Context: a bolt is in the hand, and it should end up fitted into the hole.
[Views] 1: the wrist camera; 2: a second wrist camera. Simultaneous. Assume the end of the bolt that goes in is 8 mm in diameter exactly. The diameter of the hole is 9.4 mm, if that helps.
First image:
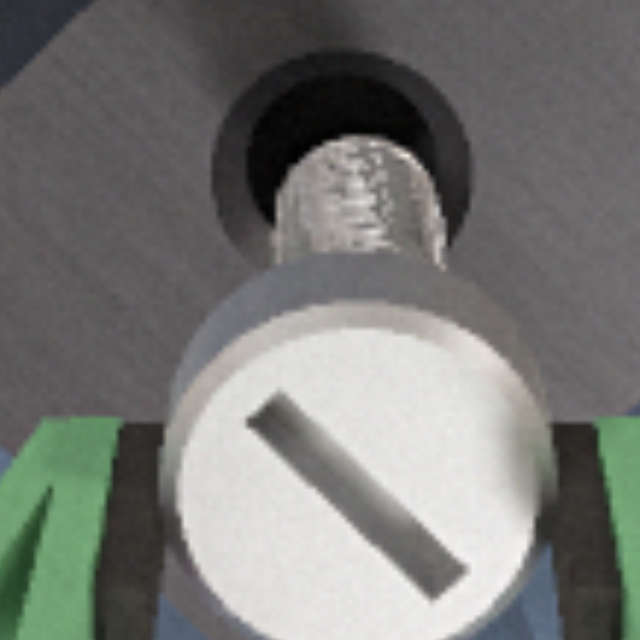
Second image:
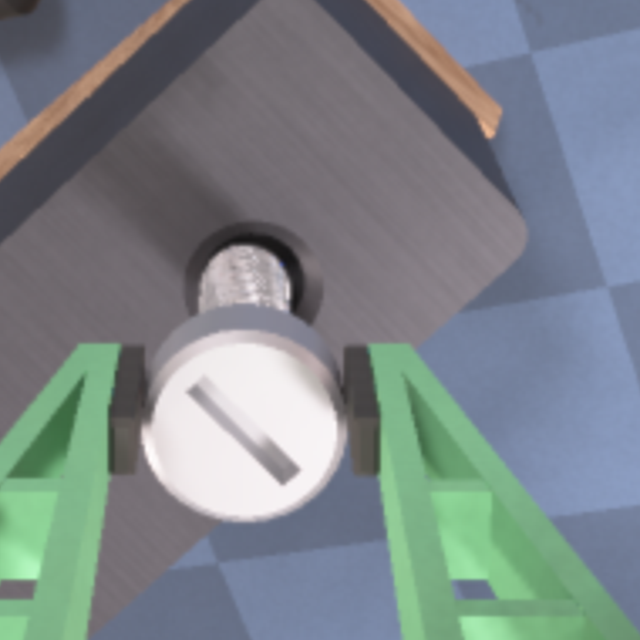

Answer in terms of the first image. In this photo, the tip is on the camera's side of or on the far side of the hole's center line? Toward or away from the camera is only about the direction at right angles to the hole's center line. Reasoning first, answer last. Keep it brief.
The first image: tip at (358, 212), hole at (341, 176)
The second image: tip at (244, 286), hole at (253, 288)
Let g be the gap along the axis, d the offset away from the first image's camera, and s the offset to the right in the first image
s ≈ 0.8 mm
In the first image it looks 1.7 mm out along the axis: 0.31 g + 0.95 d - 0.01 s = 1.7
In the second image it looks -0.2 mm out along the axis: 0.31 g - 0.95 d - 0.02 s = -0.2
Solving: g = 2.5 mm, d = 1.0 mm
Final answer: far side
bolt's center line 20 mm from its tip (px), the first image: (358, 363)
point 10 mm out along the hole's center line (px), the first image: (340, 243)
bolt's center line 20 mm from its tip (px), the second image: (244, 364)
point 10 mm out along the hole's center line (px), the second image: (253, 324)
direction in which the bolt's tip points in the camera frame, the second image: [-0.01, -0.25, 0.97]
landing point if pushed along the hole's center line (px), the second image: (244, 277)
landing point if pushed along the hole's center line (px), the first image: (358, 196)
